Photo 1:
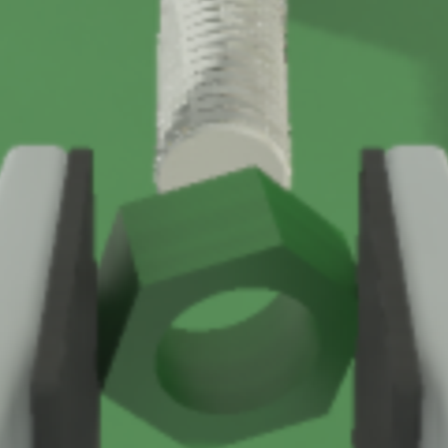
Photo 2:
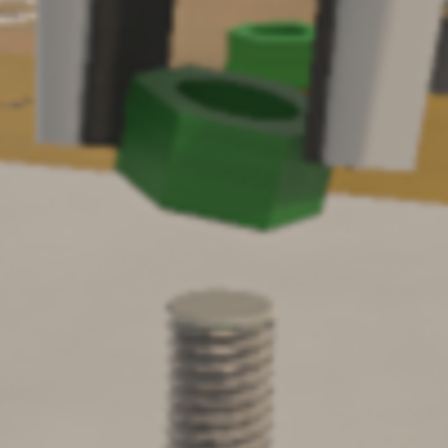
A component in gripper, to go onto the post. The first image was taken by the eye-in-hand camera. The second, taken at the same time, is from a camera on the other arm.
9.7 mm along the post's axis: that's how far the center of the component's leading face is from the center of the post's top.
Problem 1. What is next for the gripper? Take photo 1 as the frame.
Tilt the component's back end 11 degrees left, pivoting on its leading end. Move the component 0.001 m right. Then push it straight on.
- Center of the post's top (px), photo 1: [222, 181]
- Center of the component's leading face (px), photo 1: [212, 269]
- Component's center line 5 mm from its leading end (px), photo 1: [227, 317]
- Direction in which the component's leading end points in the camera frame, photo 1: [-0.20, -0.63, 0.75]
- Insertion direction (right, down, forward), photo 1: [0.00, -0.64, 0.77]
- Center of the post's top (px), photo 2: [221, 304]
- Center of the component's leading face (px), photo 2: [216, 194]
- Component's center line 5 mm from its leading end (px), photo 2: [229, 138]
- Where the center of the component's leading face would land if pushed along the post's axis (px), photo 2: [213, 303]
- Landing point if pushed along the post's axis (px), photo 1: [213, 181]

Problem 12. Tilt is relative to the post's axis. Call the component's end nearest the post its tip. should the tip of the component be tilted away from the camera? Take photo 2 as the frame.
no

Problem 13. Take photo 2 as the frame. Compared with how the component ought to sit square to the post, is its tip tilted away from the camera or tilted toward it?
Away from the camera
